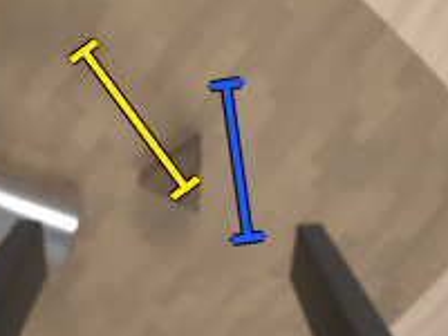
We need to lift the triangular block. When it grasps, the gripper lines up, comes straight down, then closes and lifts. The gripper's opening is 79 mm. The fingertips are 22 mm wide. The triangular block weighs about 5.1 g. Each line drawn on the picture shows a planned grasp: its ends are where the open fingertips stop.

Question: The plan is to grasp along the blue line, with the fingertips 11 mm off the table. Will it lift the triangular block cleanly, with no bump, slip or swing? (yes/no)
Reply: no
